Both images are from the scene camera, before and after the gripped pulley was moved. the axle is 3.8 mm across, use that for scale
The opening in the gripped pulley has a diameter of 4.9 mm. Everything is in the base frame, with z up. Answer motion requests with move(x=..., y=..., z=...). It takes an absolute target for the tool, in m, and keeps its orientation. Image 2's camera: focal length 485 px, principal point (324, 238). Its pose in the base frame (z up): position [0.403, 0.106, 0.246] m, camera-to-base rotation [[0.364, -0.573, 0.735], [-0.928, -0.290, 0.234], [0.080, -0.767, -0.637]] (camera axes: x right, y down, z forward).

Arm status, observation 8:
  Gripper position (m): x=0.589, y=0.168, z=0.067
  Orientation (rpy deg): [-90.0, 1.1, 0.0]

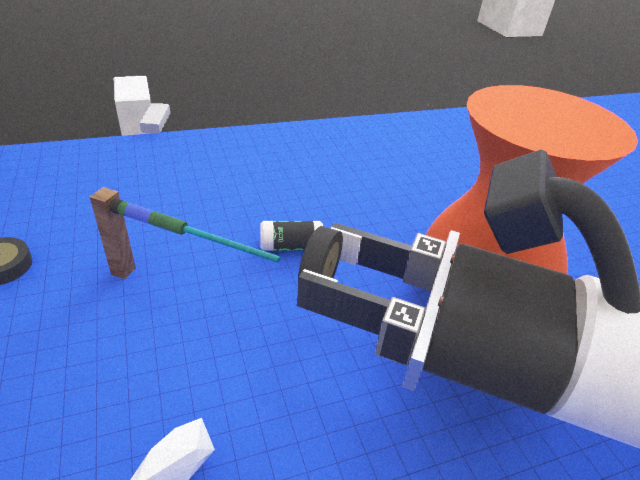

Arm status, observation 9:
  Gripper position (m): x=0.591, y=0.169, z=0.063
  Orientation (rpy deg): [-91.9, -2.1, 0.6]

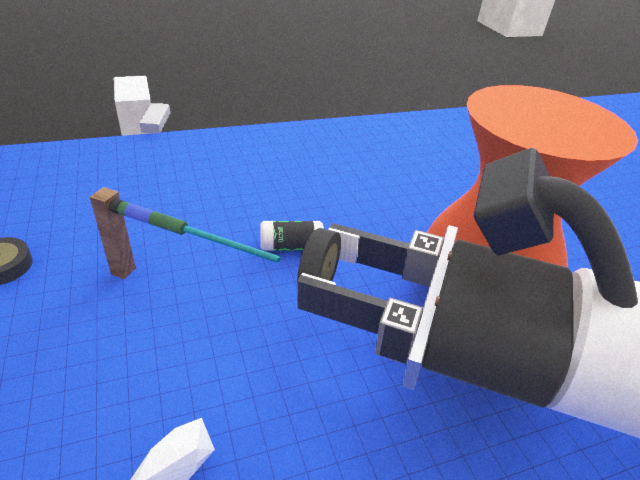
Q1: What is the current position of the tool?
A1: x=0.591, y=0.169, z=0.063

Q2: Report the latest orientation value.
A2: [-91.9, -2.1, 0.6]

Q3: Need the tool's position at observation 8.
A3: x=0.589, y=0.168, z=0.067
